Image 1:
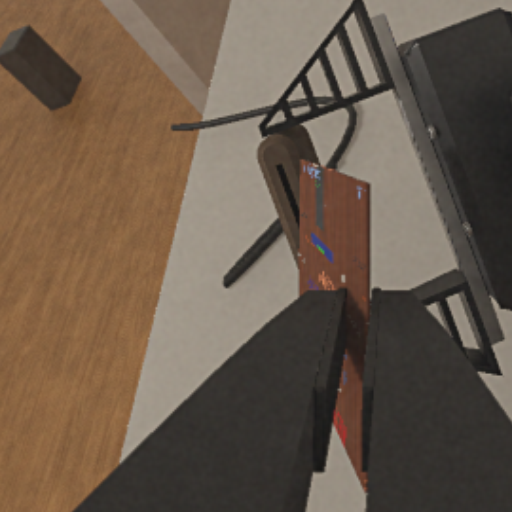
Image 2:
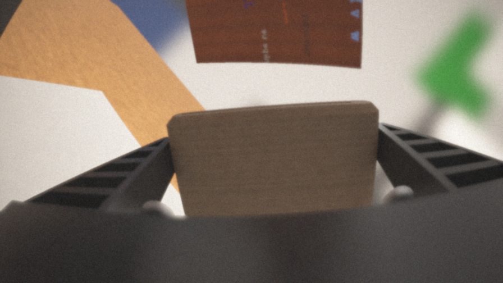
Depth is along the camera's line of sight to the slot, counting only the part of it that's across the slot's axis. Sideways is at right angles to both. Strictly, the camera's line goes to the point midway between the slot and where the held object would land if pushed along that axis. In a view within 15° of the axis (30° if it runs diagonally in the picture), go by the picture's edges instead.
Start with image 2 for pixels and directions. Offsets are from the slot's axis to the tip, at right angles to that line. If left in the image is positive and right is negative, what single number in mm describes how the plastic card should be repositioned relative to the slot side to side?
+3 mm

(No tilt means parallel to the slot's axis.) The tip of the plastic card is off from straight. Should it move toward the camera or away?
toward

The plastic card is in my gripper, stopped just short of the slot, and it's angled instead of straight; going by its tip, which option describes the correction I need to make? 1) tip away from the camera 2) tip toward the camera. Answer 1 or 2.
2
